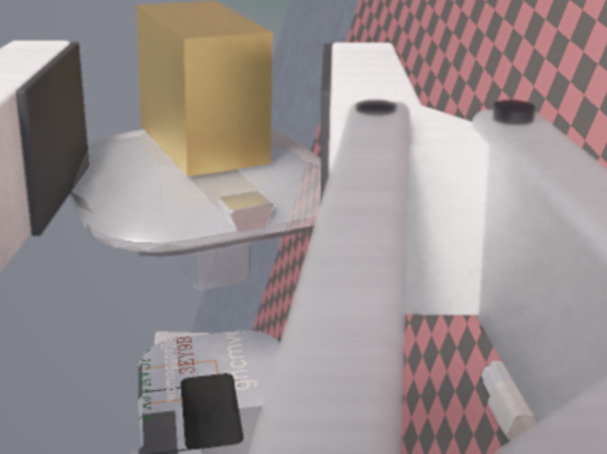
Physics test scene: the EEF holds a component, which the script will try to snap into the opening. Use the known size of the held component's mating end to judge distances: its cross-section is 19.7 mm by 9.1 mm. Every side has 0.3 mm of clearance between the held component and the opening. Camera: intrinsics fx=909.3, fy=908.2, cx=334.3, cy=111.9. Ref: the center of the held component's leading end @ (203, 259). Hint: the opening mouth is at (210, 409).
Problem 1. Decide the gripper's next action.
Twist the component 15.5° clockwise, as seen from its rear end. Then push it straight in.
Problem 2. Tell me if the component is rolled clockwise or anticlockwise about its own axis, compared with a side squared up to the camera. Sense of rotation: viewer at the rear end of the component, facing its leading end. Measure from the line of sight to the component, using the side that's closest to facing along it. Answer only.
anticlockwise
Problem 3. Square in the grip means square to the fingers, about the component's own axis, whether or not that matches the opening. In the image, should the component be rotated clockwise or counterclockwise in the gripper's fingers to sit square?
clockwise
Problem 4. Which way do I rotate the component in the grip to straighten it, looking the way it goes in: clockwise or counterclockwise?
clockwise
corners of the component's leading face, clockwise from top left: (161, 241), (209, 232), (250, 280), (197, 291)
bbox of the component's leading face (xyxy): [161, 232, 250, 291]
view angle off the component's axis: 62.7°
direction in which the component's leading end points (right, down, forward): [-0.03, 0.95, 0.31]
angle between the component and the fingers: 90.3°
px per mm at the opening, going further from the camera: 3.6
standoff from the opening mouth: 2.86 cm
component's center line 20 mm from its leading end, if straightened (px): (198, 145)
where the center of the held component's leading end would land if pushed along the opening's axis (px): (210, 408)
